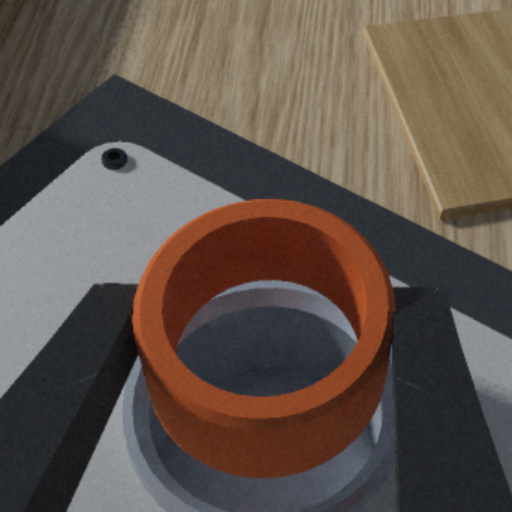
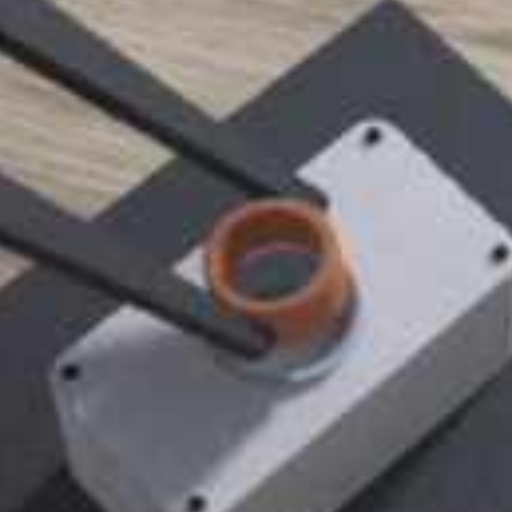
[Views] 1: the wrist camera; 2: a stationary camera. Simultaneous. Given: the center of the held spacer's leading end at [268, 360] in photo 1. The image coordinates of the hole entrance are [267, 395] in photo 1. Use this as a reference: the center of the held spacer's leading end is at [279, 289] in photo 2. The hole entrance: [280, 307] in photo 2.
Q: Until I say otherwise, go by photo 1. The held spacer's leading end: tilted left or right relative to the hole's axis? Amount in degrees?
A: 1 deg right
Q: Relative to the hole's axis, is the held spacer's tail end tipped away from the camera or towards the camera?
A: towards
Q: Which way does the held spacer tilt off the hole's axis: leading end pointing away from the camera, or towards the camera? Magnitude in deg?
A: 5 deg away
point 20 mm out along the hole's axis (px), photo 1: [266, 312]
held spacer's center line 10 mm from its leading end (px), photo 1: [266, 323]
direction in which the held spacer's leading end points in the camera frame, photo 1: [-0.05, 0.63, 0.77]
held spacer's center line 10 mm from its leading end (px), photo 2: [273, 267]
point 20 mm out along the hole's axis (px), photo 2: [276, 265]
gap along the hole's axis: 8.8 mm
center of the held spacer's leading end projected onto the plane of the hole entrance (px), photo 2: [281, 307]
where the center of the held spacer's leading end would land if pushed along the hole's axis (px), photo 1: [268, 394]
